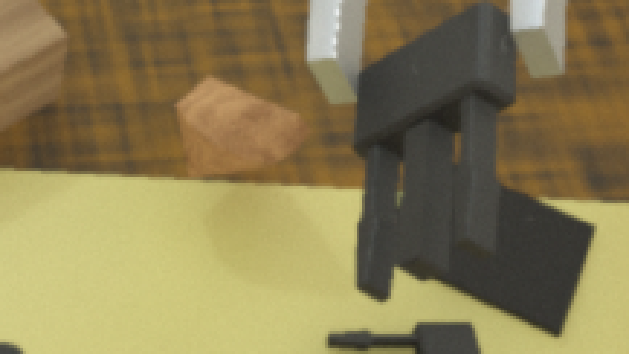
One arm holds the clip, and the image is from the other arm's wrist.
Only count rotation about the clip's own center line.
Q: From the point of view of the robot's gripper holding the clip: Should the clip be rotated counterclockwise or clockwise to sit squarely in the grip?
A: counterclockwise

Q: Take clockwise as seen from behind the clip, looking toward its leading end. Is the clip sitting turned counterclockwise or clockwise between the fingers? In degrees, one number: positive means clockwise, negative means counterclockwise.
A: 29.1

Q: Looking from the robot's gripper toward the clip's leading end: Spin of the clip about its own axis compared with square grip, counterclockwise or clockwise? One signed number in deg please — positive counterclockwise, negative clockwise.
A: -29.1

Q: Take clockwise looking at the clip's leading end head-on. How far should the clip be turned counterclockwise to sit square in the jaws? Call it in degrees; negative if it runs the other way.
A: -29.1
